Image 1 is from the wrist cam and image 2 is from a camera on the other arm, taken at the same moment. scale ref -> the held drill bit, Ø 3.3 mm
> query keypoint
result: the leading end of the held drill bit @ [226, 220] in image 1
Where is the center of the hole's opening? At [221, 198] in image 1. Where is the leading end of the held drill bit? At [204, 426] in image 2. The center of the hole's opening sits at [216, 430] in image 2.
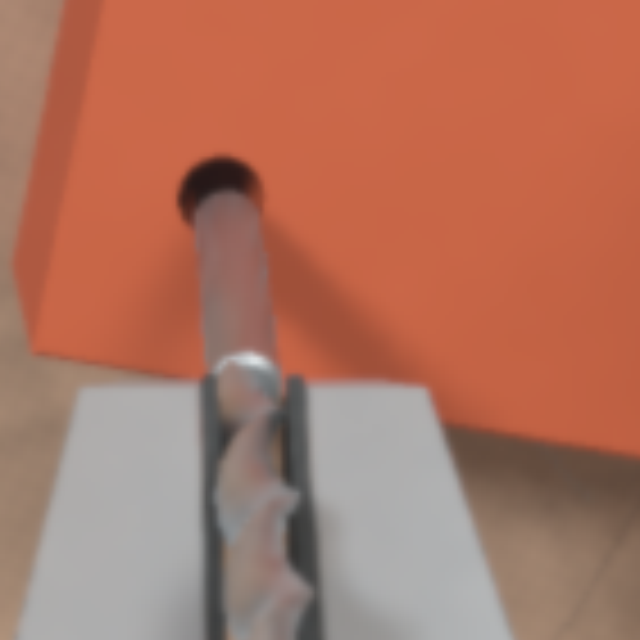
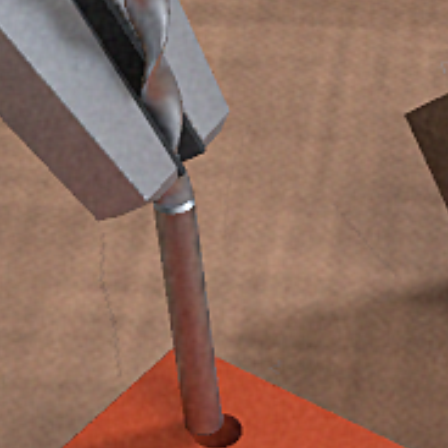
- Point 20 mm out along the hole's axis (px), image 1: [277, 298]
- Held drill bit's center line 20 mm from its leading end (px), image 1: [243, 372]
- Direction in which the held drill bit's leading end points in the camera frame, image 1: [0.00, -0.34, 0.94]
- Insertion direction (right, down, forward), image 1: [-0.08, -0.24, 0.97]
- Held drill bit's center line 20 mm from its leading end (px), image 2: [176, 224]
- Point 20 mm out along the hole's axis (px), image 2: [206, 246]
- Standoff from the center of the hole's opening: 0.3 mm
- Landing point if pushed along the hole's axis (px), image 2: [204, 429]
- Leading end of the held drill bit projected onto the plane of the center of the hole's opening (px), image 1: [225, 218]

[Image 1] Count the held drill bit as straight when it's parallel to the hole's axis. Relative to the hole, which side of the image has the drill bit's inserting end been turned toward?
Right

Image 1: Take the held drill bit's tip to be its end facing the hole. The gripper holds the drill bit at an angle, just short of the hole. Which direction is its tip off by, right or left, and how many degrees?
Right, 5 degrees

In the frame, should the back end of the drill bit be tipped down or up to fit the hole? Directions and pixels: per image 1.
up

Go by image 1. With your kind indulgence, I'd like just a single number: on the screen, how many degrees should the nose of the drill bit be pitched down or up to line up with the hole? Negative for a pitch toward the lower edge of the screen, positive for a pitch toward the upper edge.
-6°

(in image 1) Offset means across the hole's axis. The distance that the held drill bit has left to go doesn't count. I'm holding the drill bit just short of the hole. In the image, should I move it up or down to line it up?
up

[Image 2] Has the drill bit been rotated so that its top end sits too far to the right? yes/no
no
